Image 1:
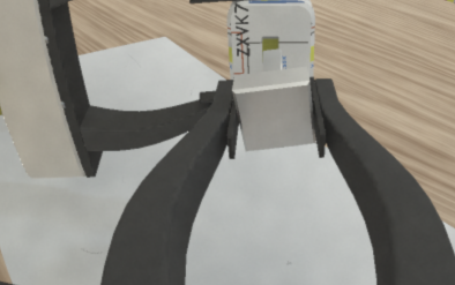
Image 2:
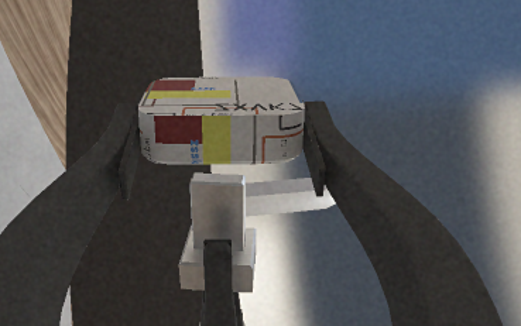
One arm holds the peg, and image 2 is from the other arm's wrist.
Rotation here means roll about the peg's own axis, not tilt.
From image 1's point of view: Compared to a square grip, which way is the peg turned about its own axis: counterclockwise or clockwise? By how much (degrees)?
Counterclockwise, 7°

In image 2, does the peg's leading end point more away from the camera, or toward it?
Toward

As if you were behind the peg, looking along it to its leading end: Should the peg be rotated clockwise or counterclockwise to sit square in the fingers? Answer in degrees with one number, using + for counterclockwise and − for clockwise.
-7

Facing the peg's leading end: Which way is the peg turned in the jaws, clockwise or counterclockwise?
Clockwise
